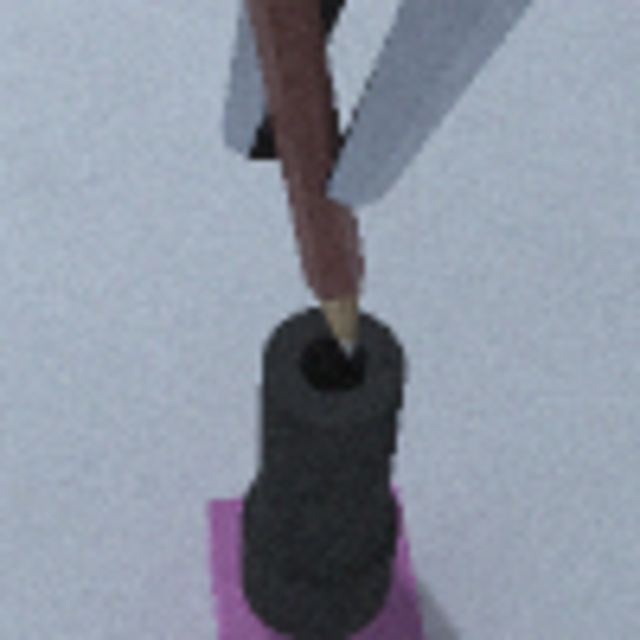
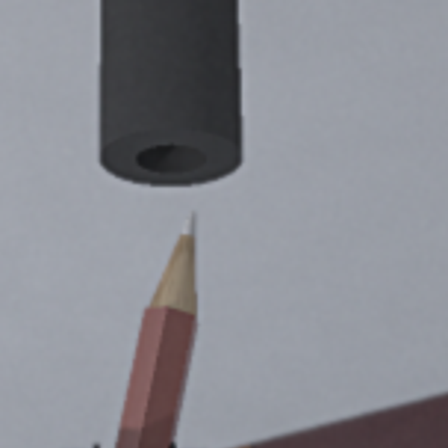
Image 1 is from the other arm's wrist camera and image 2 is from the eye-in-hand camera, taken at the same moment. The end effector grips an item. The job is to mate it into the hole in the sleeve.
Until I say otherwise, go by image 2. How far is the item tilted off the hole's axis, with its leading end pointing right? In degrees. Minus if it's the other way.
+11
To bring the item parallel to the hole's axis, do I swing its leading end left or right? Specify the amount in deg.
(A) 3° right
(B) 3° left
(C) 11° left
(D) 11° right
C
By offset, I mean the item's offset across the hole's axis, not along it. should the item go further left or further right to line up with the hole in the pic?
further left
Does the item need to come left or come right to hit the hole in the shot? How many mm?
Left, 2.6 mm
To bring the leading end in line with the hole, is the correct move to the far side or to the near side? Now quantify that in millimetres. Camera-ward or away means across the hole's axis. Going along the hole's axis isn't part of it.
1.7 mm to the near side
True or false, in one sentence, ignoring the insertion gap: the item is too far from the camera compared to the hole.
True, it is too far from the camera.
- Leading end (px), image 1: [349, 354]
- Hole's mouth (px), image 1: [334, 364]
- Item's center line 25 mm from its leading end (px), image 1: [323, 213]
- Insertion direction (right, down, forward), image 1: [0.03, 0.37, 0.93]
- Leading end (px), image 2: [193, 212]
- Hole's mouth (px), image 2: [171, 159]
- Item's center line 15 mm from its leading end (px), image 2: [169, 325]
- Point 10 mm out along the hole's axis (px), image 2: [171, 234]
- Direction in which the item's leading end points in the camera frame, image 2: [0.20, -0.97, 0.13]
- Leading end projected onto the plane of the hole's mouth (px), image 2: [192, 164]
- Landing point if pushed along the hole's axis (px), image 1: [346, 383]
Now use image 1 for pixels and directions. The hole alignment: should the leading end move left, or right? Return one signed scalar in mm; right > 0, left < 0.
-1.7
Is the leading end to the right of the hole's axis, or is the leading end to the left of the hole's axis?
Right
